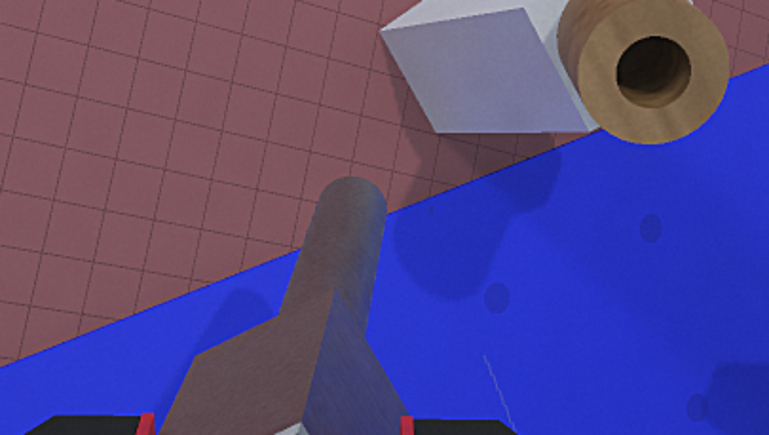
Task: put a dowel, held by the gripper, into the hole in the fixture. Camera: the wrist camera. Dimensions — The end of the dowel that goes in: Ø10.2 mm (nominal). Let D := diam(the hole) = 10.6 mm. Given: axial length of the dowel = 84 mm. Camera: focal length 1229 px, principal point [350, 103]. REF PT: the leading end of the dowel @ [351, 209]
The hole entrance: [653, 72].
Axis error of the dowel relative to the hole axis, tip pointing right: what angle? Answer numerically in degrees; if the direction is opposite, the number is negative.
2
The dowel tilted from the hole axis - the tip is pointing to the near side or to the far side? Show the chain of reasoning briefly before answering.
Tip at [351, 209]
50 mm back along its center line: [311, 362]
If it were straight, that would be at [336, 377]
The difference has a component of 20.3 px to the near side
At about 8.61 px/mm, that's 20.3 / 8.61 = 2.4 mm
Its back end leans asin(2.4 / 50) = 3° that way, so its tip points to the far side
Answer: Far side
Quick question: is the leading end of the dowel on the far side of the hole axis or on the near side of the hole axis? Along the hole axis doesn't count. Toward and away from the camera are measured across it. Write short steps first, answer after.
Tip at [351, 209], hole at [653, 72]
Gap along the axis ≈ 1.7 mm
Pushed straight in, it lands at [352, 205]
Its miss has a component of 50.7 px to the far side
Scale that way ≈ 6.6 px/mm
Offset = 50.7 / 6.6 = 7.7 mm
Answer: Far side
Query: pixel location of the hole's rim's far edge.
[661, 107]
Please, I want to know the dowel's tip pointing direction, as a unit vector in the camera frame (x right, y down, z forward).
[0.09, -0.24, 0.97]
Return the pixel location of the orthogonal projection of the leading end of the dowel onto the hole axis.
[655, 75]
